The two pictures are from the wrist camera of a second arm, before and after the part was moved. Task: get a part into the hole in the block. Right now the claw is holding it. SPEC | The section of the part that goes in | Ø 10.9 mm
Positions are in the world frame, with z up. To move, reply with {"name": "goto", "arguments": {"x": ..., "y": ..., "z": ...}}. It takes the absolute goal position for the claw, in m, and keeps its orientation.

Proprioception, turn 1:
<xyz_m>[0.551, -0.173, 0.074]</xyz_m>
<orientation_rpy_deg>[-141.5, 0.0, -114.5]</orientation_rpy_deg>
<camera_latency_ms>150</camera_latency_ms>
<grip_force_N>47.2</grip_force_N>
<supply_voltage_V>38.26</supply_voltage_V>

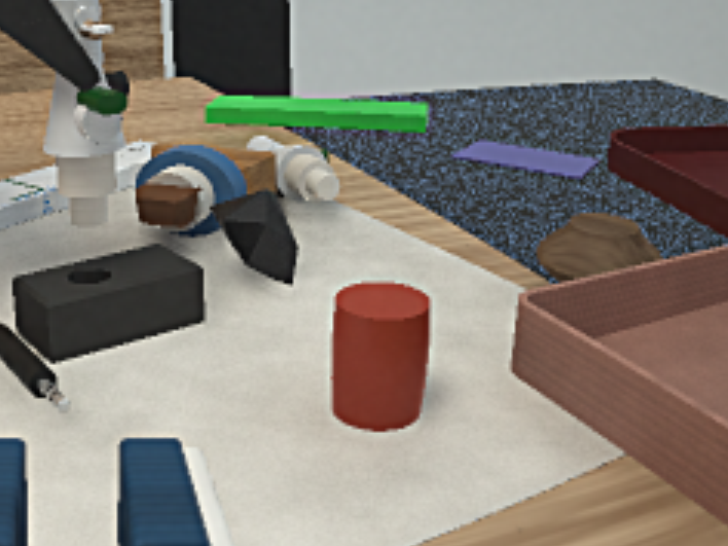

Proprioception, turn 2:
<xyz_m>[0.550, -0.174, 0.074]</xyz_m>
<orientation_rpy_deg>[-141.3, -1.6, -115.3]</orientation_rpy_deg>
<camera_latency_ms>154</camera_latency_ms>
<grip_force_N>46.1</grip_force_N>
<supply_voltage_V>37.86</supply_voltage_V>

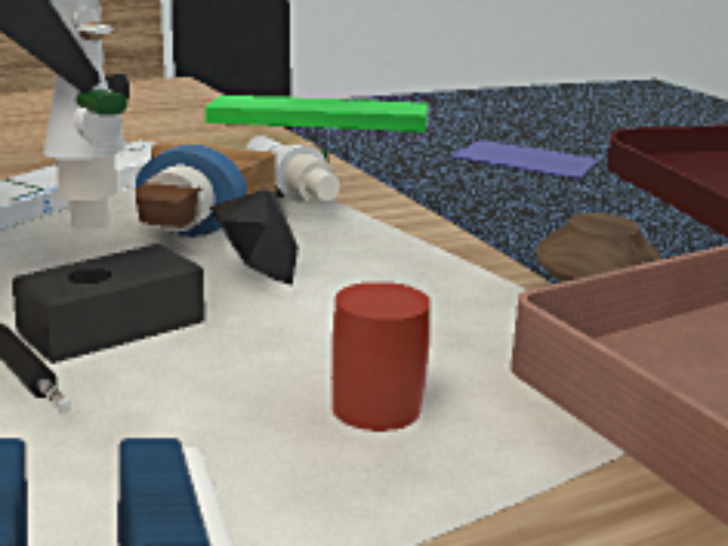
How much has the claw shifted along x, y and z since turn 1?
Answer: [-0.001, -0.001, 0.000]
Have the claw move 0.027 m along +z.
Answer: {"name": "goto", "arguments": {"x": 0.550, "y": -0.174, "z": 0.101}}
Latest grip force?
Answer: 46.1 N
